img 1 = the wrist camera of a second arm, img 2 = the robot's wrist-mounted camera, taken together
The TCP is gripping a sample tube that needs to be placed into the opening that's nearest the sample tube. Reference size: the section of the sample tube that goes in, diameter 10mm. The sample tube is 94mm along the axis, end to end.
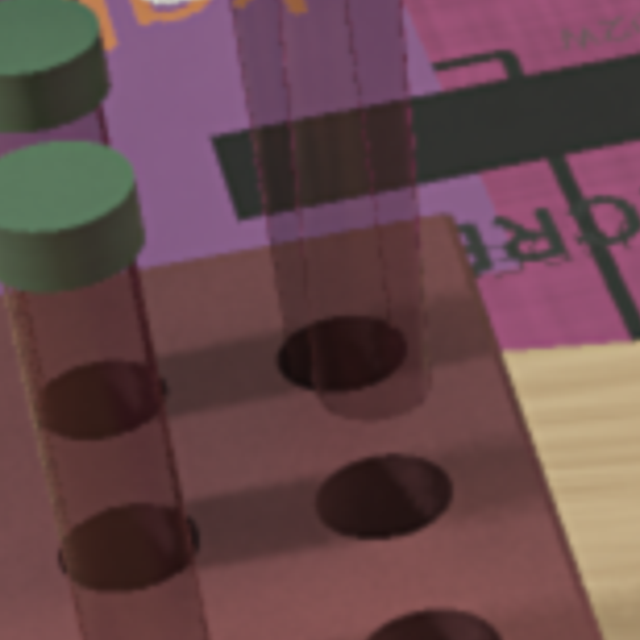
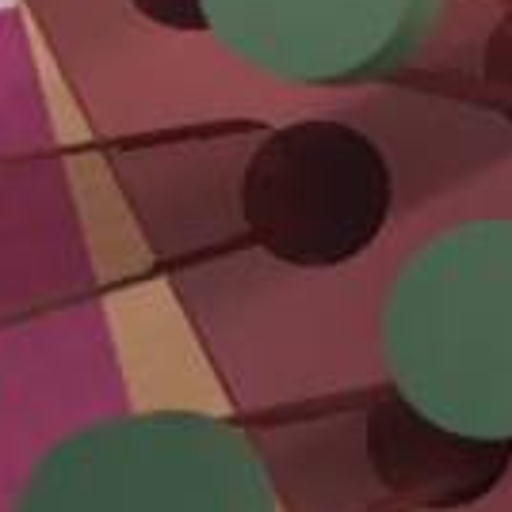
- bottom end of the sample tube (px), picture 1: (374, 395)
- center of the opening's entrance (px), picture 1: (384, 496)
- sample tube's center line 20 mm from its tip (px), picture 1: (356, 186)
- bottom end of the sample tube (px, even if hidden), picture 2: (245, 181)
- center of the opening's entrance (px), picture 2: (316, 193)
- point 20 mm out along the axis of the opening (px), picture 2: (205, 185)
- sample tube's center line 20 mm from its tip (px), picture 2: (114, 213)
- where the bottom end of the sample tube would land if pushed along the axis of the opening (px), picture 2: (307, 186)
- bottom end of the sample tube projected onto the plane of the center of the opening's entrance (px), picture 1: (389, 501)
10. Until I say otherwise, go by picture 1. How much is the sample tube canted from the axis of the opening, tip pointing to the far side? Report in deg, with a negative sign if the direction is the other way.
-7
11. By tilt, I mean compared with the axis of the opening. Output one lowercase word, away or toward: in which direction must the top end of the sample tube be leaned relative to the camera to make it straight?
toward
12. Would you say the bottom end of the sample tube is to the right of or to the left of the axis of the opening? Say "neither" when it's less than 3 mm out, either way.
neither
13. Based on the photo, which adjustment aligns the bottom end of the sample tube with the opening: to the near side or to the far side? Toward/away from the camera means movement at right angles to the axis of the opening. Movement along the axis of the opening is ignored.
far side
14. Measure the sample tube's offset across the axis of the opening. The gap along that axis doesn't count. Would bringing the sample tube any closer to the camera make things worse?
Yes
